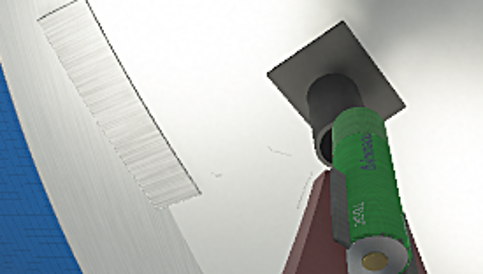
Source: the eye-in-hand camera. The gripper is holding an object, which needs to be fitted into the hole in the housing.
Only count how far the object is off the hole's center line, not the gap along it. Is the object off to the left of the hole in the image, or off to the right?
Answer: It's off to the right.
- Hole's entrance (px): (345, 145)
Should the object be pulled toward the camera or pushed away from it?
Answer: pushed
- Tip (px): (358, 129)
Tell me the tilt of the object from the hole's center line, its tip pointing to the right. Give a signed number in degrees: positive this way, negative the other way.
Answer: 6
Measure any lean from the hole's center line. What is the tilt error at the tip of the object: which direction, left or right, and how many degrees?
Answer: Right, 6°
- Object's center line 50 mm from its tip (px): (369, 214)
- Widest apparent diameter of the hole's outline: 52 px
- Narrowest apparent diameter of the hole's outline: 43 px
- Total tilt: 6°
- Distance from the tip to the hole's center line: 13.3 mm
